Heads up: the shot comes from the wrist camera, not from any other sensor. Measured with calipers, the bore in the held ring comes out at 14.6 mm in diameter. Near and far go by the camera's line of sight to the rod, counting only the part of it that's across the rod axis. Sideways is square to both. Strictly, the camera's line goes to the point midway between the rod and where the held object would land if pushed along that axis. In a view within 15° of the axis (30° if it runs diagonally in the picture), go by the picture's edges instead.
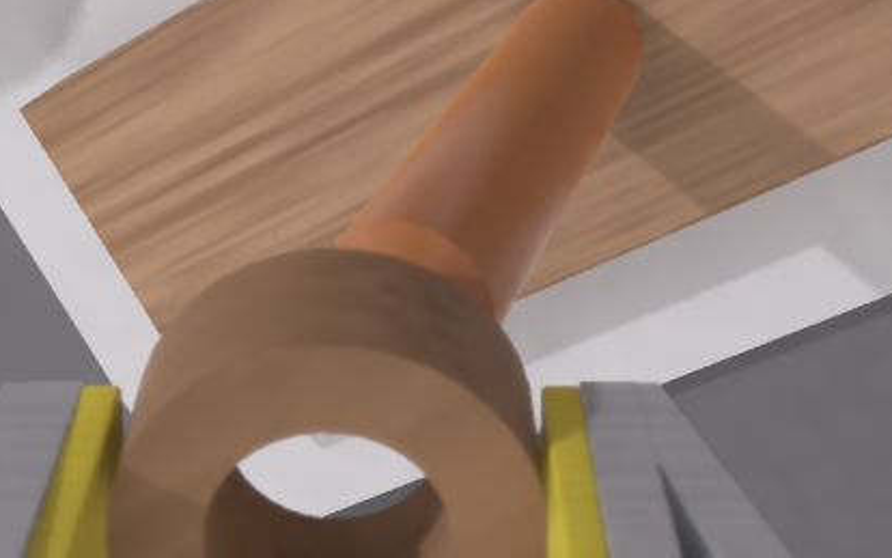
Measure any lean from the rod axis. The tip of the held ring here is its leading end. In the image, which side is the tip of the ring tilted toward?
Left

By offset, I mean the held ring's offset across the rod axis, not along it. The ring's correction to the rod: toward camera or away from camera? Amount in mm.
Toward camera, 6.3 mm.

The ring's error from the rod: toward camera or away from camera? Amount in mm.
Away from camera, 6.3 mm.

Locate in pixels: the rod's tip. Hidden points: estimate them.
(394, 321)

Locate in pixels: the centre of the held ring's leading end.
(335, 423)

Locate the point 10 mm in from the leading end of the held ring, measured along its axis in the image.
(328, 522)

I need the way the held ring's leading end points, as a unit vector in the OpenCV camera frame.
[0.00, -0.29, 0.96]

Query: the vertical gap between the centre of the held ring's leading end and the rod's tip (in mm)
4.2

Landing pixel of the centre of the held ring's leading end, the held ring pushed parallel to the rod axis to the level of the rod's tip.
(357, 390)
